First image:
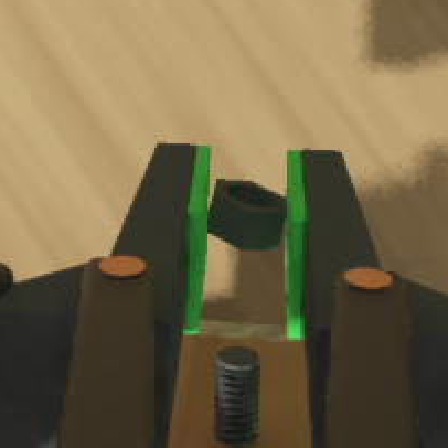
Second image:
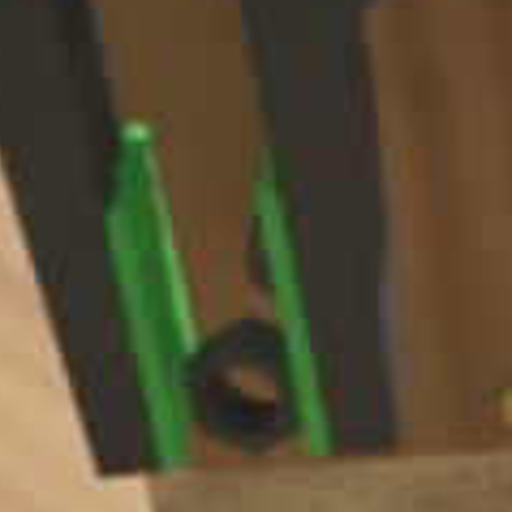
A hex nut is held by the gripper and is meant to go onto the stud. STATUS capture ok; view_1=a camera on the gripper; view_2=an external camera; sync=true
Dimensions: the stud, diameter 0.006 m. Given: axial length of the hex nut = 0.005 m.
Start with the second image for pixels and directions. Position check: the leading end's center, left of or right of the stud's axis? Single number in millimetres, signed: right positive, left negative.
0
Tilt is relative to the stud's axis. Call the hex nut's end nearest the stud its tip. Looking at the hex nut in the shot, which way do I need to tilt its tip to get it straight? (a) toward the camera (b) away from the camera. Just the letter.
b
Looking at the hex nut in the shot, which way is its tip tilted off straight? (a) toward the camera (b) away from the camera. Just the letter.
a
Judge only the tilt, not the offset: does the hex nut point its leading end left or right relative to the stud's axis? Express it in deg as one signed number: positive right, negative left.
+12
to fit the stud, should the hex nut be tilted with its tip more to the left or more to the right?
left
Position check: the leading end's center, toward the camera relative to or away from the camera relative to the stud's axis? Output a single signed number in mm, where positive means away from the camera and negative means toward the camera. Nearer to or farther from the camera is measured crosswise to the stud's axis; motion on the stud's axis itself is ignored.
0
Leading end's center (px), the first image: (241, 234)
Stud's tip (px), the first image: (238, 356)
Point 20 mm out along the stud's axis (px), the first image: (242, 199)
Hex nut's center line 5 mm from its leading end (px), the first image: (251, 196)
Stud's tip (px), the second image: (278, 270)
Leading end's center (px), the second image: (261, 367)
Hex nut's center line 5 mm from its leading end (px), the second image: (243, 400)
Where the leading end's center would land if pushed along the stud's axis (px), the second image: (278, 268)
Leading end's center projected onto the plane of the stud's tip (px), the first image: (238, 356)
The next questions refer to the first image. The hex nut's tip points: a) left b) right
a
